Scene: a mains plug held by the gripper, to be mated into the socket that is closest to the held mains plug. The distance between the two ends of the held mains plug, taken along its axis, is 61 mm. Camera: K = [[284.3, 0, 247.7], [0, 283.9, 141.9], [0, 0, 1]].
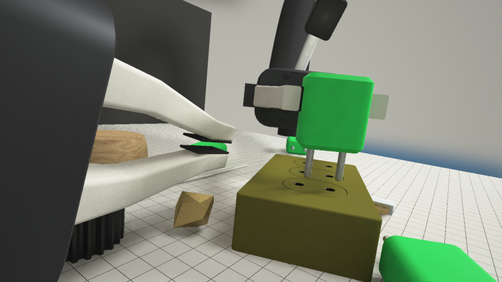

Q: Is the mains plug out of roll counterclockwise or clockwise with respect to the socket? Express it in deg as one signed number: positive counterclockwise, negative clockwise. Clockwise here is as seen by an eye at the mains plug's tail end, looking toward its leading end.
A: +14

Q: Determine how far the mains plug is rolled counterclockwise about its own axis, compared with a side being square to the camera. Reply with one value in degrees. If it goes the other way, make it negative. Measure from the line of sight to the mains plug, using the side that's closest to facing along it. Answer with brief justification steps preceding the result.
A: Across its leading end, its midline runs from (303, 176) to (341, 180)
Square to the camera, that would run from (303, 175) to (342, 182)
So it's rolled about 15° counterclockwise
=> +15
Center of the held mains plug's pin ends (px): (322, 178)
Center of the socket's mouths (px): (314, 186)
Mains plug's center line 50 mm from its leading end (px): (334, 95)
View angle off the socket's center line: 74 degrees
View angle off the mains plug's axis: 75 degrees
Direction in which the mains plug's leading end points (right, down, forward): [-0.10, 0.98, 0.17]
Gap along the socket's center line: 6.9 mm
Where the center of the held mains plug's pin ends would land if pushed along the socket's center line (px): (321, 189)
